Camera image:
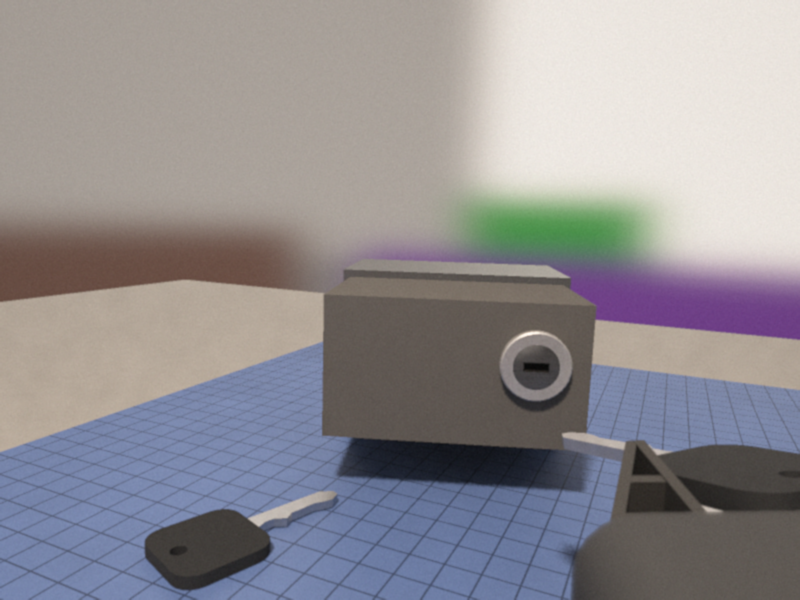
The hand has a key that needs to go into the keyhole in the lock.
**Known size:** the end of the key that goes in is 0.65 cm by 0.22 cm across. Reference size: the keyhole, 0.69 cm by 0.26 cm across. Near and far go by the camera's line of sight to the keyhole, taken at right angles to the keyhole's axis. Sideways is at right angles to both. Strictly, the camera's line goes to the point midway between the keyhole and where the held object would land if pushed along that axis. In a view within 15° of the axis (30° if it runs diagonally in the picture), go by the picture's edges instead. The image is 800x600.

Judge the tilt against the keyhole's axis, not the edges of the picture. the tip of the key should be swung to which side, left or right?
right
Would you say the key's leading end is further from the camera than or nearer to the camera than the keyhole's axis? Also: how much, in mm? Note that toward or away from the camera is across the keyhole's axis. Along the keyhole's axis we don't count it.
4 mm further
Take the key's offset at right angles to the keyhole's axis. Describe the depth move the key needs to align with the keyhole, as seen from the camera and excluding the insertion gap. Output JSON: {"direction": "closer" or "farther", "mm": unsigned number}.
{"direction": "closer", "mm": 4}
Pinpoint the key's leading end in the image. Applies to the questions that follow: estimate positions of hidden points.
[566, 438]
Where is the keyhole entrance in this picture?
[536, 367]
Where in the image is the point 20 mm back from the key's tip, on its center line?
[645, 455]
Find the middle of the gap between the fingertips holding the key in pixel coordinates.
[736, 470]
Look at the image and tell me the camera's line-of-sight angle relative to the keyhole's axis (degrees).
16.7
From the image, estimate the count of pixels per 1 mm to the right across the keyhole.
3.8
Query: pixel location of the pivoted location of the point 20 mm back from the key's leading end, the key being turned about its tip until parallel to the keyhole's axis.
[589, 482]
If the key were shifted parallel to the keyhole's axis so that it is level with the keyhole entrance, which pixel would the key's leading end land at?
[536, 382]
